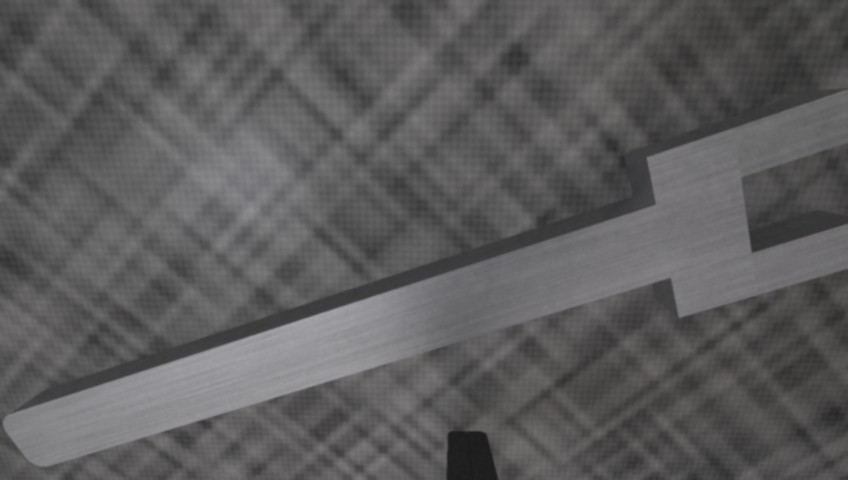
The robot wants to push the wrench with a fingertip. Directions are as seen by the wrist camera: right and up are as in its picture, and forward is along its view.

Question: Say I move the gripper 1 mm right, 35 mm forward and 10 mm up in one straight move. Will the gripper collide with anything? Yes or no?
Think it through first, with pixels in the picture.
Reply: Path of the gripper's tip: (466, 438) to (458, 365)
Height above the table: 7 mm to -30 mm
After 7 mm, a finger hits the table at (478, 428).
Answer: Yes

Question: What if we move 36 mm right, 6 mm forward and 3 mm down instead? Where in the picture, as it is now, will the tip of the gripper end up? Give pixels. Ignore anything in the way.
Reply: (583, 437)

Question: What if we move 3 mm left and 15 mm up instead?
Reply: (455, 388)

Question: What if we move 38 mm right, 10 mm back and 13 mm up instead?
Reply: (612, 408)
